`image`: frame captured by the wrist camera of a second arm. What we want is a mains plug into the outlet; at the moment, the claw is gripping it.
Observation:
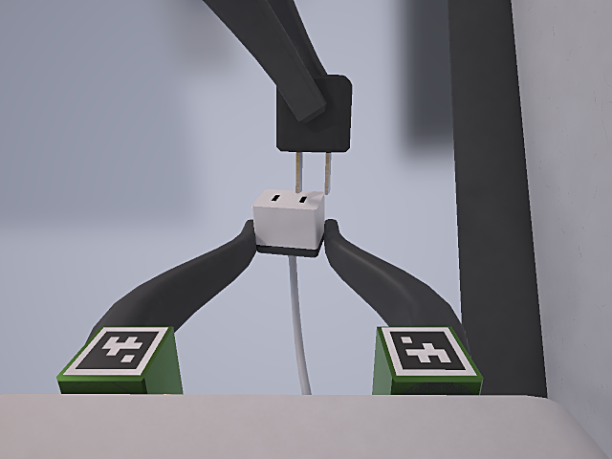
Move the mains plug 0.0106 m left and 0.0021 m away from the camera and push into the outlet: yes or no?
No. Tilt the mains plug's rear end 3.1° left and 13.3° towards the camera, pivoting on its tip. Then make that move, and guide it straight in.
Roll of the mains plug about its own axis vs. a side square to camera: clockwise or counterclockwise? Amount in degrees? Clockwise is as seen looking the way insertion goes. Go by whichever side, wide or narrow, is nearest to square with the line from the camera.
Clockwise, 10.3°
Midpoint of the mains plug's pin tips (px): (313, 193)
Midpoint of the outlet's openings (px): (289, 198)
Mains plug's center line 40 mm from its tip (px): (315, 97)
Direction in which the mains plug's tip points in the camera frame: [-0.01, 0.98, 0.22]
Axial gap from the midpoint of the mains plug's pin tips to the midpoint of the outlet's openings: 0.0029 m
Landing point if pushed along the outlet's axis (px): (313, 199)
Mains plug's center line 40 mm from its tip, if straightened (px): (310, 97)
